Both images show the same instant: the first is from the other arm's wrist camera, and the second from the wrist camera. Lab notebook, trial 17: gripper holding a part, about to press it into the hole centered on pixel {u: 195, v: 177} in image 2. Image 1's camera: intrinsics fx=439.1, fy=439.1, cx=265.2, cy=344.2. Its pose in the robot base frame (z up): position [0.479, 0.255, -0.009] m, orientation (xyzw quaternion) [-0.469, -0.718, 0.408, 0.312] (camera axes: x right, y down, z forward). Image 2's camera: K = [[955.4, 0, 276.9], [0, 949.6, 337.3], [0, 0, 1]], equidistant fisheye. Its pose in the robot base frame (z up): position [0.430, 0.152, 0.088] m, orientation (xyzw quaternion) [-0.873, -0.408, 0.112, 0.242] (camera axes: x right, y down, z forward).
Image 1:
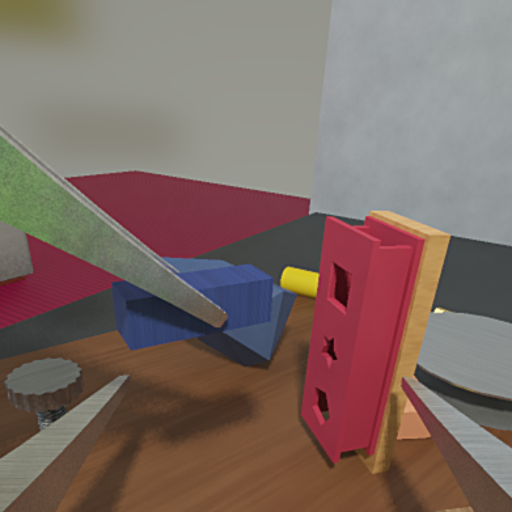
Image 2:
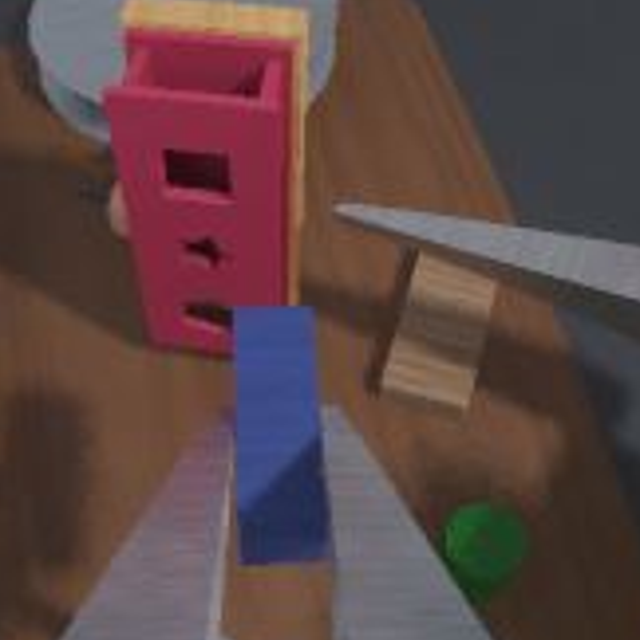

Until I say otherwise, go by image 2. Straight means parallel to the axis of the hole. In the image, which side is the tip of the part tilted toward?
Left

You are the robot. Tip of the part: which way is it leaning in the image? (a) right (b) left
b

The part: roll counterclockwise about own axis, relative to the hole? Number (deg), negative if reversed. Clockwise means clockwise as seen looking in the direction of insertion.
0.0

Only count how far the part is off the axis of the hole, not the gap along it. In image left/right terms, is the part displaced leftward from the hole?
No

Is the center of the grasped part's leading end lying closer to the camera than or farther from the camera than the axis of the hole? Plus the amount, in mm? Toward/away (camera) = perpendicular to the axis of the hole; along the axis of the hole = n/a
14 mm closer

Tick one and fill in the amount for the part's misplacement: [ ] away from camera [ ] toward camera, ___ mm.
Toward camera, 14 mm

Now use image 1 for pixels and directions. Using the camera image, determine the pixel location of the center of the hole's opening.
(338, 287)

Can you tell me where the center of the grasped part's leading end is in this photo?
(260, 292)

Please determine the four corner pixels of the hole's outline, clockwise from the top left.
(332, 263), (350, 275), (344, 312), (327, 297)

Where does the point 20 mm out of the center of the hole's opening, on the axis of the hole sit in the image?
(291, 290)

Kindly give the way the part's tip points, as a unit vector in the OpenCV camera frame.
[0.85, -0.20, 0.48]

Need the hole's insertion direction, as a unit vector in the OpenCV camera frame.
[0.94, -0.10, 0.32]

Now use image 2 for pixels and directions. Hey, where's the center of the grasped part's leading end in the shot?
(272, 327)

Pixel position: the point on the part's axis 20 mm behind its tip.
(277, 426)

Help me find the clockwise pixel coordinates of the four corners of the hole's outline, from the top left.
(158, 150), (227, 158), (230, 202), (164, 194)

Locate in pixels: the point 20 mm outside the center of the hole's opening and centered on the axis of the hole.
(174, 249)

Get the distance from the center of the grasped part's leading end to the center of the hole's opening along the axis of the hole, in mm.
41

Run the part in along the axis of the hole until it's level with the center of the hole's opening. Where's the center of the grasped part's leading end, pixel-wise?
(304, 158)

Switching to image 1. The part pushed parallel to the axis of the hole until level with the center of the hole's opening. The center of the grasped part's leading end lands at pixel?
(375, 284)
